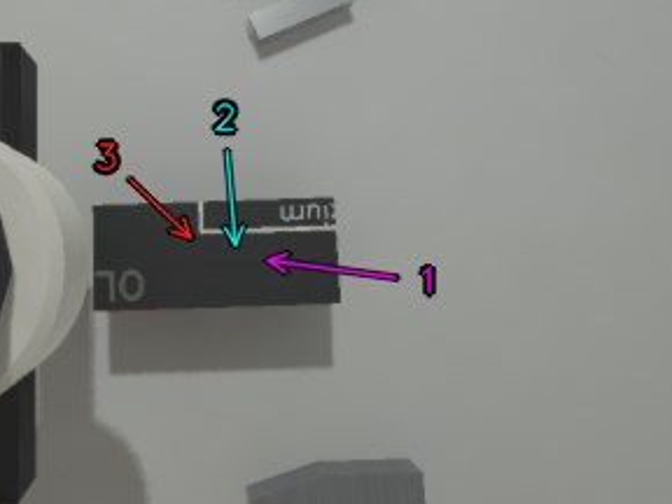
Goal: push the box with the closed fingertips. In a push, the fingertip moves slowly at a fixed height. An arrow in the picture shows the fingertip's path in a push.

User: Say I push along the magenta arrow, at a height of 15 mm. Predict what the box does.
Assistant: It slides along with almost no turn.
